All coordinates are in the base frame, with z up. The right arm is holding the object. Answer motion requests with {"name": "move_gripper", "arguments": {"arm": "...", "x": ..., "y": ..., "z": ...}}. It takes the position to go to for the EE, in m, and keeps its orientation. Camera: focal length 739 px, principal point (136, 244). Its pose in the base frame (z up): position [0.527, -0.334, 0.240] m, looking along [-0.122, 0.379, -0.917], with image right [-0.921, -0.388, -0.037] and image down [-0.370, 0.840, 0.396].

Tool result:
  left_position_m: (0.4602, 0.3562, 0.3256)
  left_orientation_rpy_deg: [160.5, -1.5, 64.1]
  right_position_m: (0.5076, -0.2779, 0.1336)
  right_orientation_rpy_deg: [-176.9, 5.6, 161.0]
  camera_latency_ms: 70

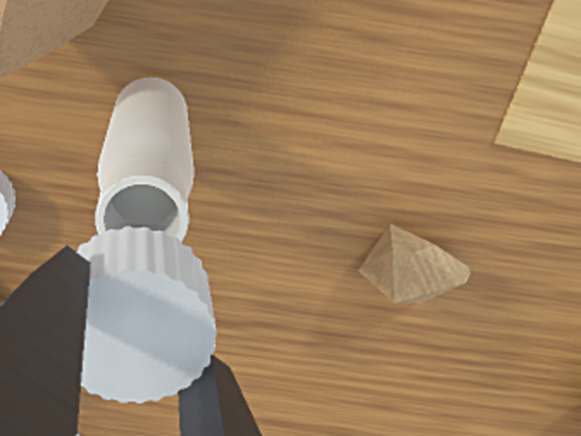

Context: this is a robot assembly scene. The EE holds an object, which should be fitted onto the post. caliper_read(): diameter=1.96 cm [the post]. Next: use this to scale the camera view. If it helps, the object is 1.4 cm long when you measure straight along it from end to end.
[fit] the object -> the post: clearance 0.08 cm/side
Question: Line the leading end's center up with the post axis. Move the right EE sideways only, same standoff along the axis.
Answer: {"name": "move_gripper", "arguments": {"arm": "right", "x": 0.5079, "y": -0.2797, "z": 0.1336}}
